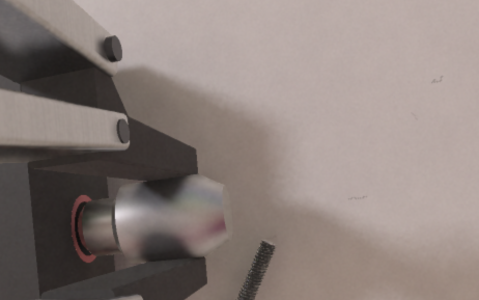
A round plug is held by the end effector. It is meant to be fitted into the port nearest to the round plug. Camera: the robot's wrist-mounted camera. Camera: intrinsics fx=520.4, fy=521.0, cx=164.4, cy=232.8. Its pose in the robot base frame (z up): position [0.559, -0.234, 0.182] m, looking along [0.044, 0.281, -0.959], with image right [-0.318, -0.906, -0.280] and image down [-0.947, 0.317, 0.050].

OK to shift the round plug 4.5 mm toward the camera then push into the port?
Not yet. That move goes the wrong way. Move the round plug 4.5 mm away from the camera. Then slide it straight in.

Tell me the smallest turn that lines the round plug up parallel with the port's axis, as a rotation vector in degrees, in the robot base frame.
[-1, 0, -2]

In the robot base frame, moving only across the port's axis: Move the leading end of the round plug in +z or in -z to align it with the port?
-z

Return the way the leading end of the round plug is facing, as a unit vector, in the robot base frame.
[0.21, 0.98, 0.01]

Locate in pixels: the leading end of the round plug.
(86, 229)

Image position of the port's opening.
(86, 228)

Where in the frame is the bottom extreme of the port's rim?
(89, 255)

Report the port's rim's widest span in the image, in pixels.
55 px

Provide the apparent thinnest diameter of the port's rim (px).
23 px

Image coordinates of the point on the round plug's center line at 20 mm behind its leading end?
(149, 221)

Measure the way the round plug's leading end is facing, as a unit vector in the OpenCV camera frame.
[-0.96, 0.11, 0.27]

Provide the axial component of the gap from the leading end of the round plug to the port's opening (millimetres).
2.0 mm

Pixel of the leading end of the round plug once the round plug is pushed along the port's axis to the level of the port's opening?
(80, 229)

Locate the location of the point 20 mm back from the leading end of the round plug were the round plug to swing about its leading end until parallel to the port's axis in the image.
(149, 223)
